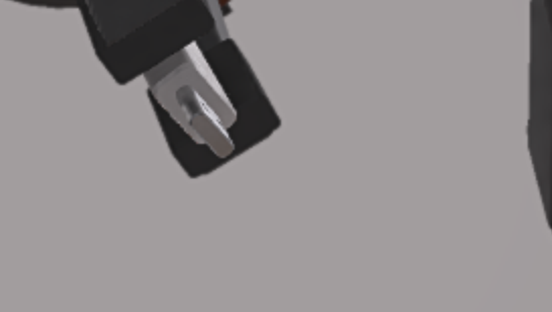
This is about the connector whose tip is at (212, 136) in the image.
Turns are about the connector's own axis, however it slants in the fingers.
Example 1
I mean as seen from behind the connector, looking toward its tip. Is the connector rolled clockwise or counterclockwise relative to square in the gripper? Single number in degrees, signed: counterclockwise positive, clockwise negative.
-5.1
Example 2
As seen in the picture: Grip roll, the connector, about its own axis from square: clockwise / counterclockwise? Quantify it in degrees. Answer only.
Counterclockwise, 5.1 degrees
